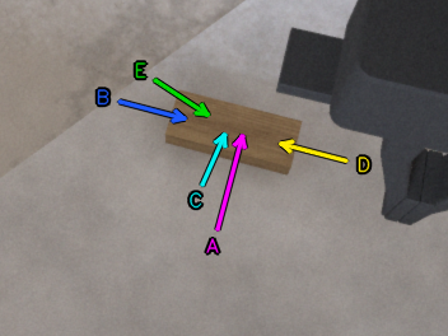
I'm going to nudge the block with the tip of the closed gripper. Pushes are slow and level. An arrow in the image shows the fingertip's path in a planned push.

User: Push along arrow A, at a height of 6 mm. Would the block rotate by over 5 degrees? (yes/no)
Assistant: yes
